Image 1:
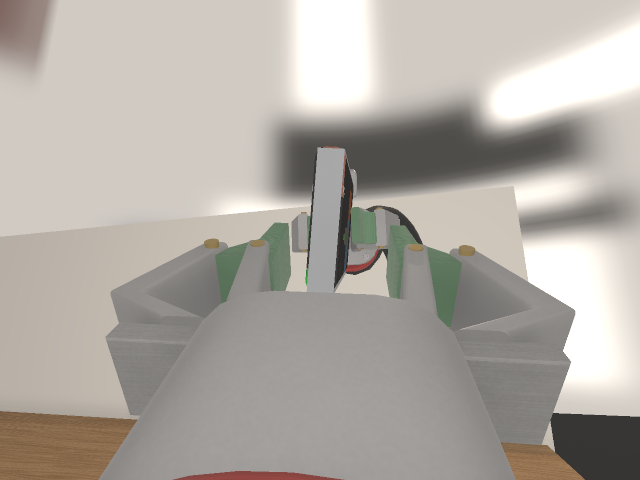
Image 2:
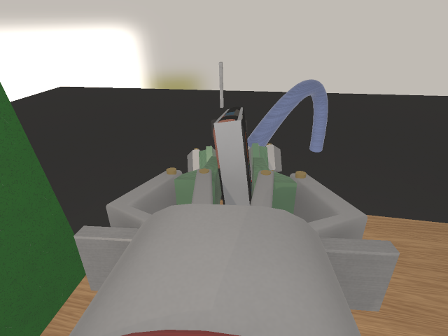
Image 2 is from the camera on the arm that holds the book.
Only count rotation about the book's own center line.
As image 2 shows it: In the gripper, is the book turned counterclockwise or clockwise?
Counterclockwise
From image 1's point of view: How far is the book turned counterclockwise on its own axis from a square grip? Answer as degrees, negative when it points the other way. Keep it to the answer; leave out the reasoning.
-7
